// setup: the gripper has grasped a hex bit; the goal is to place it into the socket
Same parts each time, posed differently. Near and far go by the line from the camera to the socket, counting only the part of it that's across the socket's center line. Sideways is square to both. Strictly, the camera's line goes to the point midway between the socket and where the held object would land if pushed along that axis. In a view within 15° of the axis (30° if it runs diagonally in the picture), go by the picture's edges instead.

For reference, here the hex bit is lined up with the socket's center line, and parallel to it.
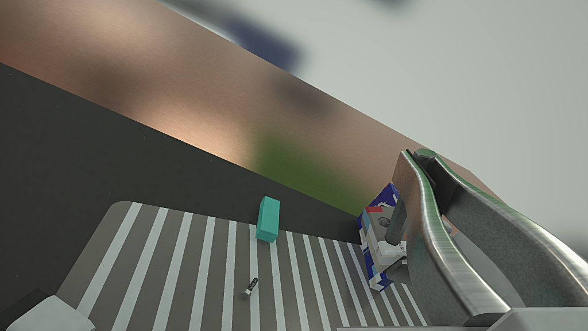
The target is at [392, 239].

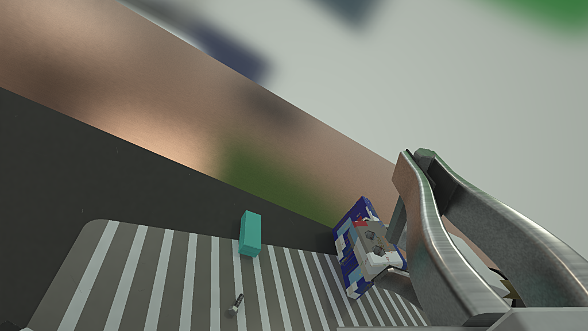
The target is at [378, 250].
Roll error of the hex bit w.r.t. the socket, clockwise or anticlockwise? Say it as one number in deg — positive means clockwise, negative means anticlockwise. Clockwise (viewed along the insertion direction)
-6

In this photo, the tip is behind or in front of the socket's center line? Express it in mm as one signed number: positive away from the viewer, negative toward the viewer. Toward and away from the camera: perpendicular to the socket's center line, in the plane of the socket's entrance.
-7.3
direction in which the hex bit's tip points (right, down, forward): [-0.01, 0.82, 0.57]

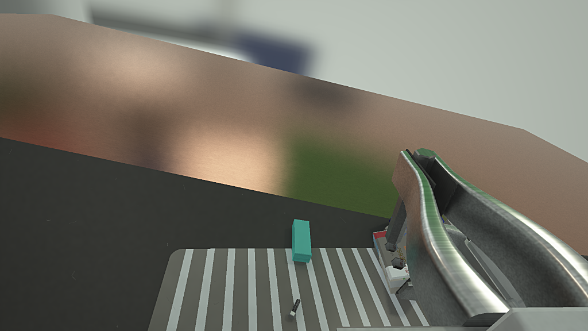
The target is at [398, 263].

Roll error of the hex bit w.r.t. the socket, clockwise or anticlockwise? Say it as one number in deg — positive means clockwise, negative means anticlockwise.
+2

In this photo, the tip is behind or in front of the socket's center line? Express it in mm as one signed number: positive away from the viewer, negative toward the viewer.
-3.9
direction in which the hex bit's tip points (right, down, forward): [-0.01, 0.82, 0.57]
